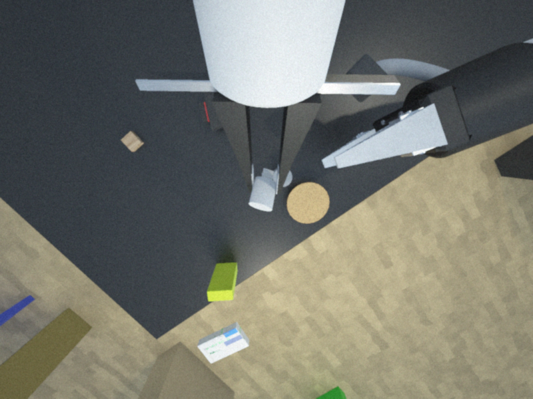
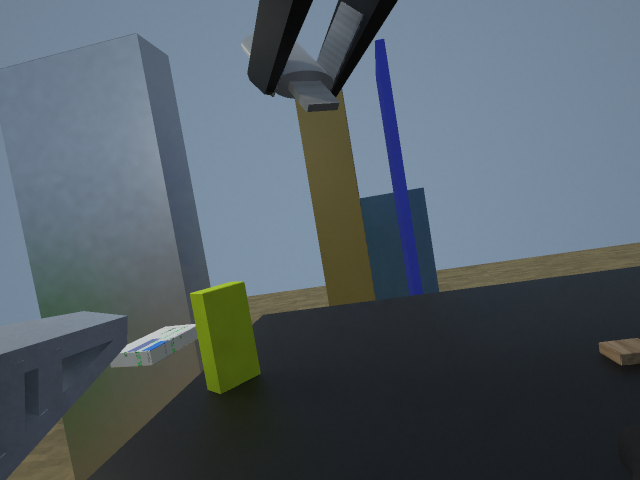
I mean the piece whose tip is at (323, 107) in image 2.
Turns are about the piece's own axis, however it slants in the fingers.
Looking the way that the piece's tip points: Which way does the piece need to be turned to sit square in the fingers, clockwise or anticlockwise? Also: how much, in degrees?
16 degrees anticlockwise
